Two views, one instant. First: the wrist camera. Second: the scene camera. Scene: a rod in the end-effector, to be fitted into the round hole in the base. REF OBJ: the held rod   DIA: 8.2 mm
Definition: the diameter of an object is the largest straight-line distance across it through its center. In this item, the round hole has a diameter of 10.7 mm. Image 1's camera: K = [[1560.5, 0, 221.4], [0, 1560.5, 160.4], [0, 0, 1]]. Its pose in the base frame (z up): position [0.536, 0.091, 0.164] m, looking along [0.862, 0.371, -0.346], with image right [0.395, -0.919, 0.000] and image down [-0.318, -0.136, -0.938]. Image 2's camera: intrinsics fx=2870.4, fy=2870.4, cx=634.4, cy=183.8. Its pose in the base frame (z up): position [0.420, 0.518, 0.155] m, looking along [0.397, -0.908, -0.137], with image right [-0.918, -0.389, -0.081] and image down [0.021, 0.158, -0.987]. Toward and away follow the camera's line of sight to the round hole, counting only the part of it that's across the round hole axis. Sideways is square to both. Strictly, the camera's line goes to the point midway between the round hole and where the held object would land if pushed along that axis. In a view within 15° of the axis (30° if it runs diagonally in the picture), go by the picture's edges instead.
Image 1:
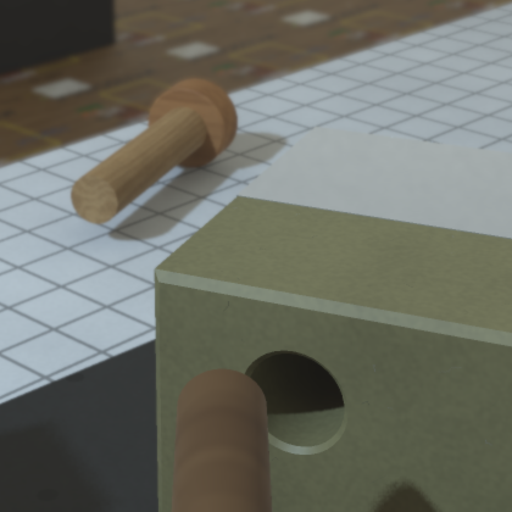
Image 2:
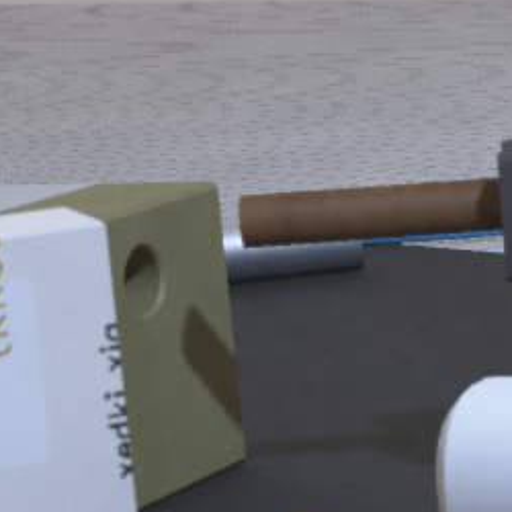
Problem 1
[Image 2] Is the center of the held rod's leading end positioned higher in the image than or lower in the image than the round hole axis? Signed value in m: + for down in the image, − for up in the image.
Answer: -0.009
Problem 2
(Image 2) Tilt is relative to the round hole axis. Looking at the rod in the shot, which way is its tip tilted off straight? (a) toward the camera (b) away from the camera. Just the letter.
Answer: a
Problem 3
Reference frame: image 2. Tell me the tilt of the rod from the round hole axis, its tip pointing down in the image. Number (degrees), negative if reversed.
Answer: +3
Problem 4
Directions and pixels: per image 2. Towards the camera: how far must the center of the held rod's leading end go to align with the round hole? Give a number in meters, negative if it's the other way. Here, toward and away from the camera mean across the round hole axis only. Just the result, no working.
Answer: -0.002
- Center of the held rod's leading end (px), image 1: (221, 408)
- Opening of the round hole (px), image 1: (293, 403)
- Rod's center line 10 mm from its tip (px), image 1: (221, 467)
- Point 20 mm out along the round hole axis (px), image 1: (216, 500)
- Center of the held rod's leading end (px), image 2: (243, 222)
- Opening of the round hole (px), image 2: (144, 281)
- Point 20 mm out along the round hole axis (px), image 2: (254, 280)
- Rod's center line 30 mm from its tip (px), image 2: (437, 208)
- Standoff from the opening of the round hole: 0.019 m
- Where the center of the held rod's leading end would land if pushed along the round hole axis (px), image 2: (138, 223)
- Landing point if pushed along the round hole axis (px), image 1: (295, 323)
